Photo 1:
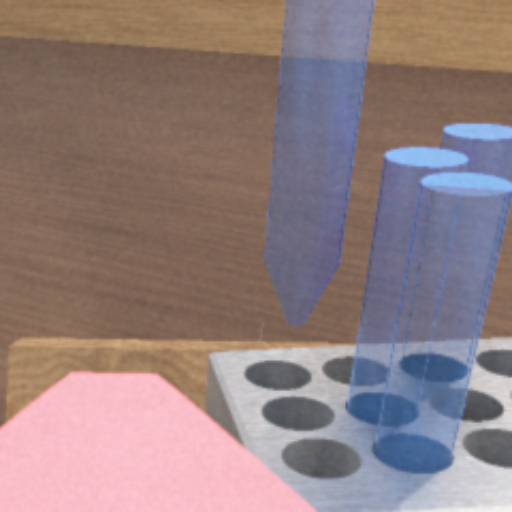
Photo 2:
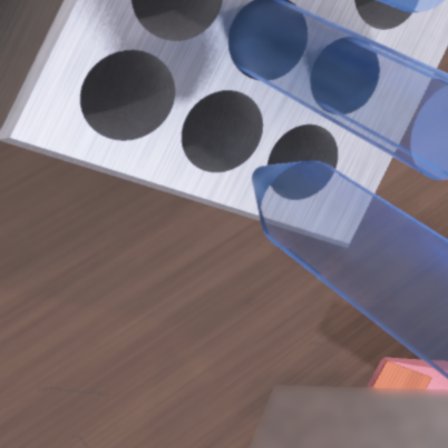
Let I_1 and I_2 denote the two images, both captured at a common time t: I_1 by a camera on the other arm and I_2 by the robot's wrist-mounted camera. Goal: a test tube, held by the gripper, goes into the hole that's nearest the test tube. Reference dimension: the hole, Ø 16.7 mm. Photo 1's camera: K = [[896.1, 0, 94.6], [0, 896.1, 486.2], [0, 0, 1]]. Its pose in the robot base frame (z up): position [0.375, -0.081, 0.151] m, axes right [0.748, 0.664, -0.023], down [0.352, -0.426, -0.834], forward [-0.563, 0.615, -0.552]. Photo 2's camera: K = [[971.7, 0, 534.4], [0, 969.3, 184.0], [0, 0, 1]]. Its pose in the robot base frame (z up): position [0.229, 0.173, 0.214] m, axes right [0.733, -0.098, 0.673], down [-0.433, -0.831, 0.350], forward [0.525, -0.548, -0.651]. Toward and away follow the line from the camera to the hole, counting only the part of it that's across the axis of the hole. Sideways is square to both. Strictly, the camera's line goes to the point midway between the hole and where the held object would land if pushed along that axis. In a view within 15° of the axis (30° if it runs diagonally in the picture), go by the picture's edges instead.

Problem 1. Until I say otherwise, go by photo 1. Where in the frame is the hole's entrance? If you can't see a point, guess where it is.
(297, 413)
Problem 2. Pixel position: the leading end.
(295, 322)
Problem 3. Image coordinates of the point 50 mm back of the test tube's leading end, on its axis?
(321, 77)
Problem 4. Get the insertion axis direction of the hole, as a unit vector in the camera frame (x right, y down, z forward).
[0.02, 0.83, 0.55]
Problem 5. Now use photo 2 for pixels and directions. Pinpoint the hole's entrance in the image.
(223, 131)
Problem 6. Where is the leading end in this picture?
(261, 176)
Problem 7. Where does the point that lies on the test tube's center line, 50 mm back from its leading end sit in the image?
(435, 297)
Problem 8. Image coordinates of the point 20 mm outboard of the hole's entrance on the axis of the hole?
(275, 167)
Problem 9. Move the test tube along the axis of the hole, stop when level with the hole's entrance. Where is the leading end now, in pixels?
(206, 137)
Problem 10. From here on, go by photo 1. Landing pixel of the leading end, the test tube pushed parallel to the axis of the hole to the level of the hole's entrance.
(285, 407)
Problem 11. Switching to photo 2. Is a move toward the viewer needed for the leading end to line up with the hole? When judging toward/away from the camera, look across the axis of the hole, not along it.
No
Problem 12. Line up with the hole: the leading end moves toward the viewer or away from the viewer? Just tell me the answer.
Away
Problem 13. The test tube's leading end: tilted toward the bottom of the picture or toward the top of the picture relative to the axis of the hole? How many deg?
0 deg
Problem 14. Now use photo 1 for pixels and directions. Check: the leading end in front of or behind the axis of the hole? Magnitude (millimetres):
Behind, 2.0 mm
